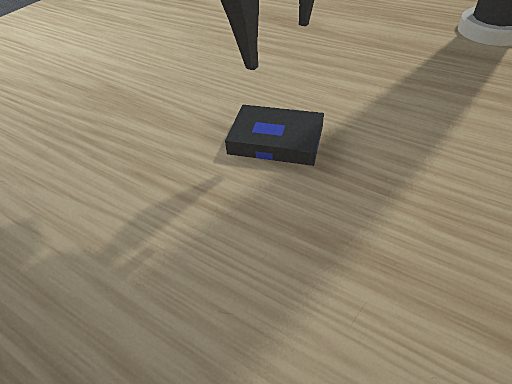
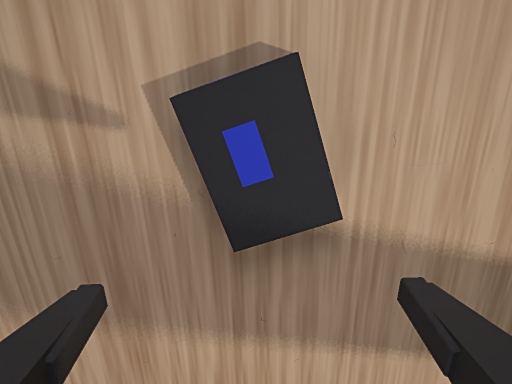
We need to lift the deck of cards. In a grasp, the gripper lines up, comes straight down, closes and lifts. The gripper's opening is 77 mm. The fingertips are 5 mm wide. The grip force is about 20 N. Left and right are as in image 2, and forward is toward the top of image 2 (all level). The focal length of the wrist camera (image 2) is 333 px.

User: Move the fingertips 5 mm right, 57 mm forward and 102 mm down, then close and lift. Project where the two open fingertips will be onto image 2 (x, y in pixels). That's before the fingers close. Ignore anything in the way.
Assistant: (181, 61) and (339, 59)

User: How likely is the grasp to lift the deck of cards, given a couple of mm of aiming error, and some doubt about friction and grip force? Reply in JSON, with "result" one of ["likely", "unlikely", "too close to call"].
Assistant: {"result": "unlikely"}

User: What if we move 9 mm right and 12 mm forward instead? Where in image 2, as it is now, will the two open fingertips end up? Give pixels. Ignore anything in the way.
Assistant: (136, 254) and (442, 248)

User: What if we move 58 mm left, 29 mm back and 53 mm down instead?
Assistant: (32, 271) and (207, 268)
